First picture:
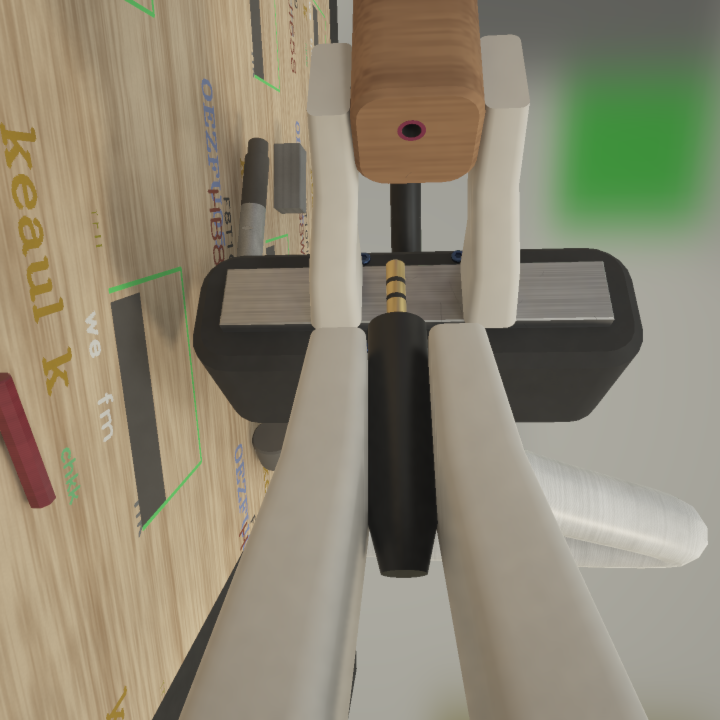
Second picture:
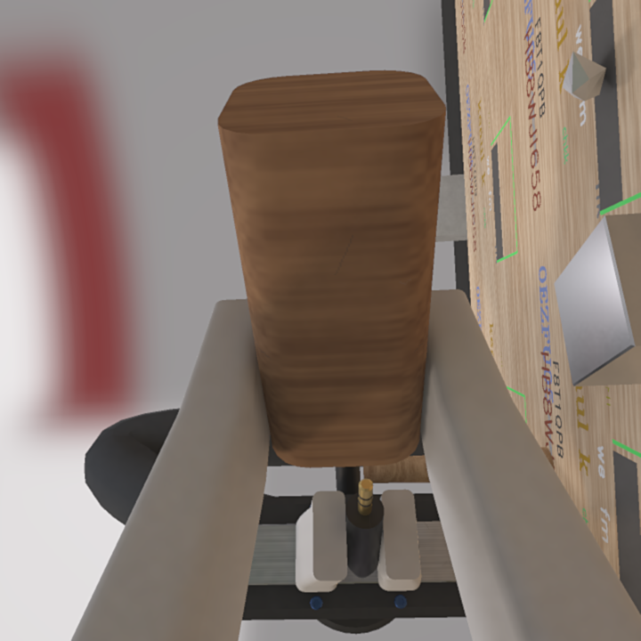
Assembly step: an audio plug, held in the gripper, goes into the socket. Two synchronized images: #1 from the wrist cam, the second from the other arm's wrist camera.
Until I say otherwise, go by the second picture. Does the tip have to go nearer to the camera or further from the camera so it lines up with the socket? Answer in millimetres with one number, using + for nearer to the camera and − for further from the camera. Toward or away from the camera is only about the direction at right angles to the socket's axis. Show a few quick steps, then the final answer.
Tip at (366, 484), socket at (348, 395)
Gap along the axis ≈ 32.6 mm
Pushed straight in, it lands at (365, 386)
Its miss has a component of 8.8 px further from the camera
Scale that way ≈ 3.44 px/mm
Offset = 8.8 / 3.44 = 2.6 mm
Answer: 2.6
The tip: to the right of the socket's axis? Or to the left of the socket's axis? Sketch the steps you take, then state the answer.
Tip at (366, 484), socket at (348, 395)
Gap along the axis ≈ 32.6 mm
Pushed straight in, it lands at (365, 386)
Its miss has a component of 17.0 px to the right
Scale that way ≈ 4.89 px/mm
Offset = 17.0 / 4.89 = 3.5 mm
Answer: Right
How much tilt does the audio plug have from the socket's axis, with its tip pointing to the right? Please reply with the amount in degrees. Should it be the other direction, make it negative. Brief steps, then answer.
Tip at (366, 484)
50 mm back along its center line: (362, 561)
If it were straight, that would be at (367, 587)
The difference has a component of 4.1 px to the left
At about 3.29 px/mm, that's 4.1 / 3.29 = 1.2 mm
Its rear end leans asin(1.2 / 50) = 1° that way, so its tip points to the right
Answer: 1
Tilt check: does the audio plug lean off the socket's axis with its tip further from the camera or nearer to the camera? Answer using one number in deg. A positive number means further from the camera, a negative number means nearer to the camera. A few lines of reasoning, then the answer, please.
Tip at (366, 484)
50 mm back along its center line: (362, 561)
If it were straight, that would be at (367, 587)
The difference has a component of 24.4 px further from the camera
At about 3.22 px/mm, that's 24.4 / 3.22 = 7.6 mm
Its rear end leans asin(7.6 / 50) = 9° that way, so its tip points nearer to the camera
Answer: -9
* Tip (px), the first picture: (395, 263)
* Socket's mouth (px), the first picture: (411, 130)
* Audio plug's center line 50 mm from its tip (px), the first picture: (403, 540)
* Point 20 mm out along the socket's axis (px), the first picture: (413, 212)
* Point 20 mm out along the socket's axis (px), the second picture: (350, 459)
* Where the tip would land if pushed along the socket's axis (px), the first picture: (394, 122)
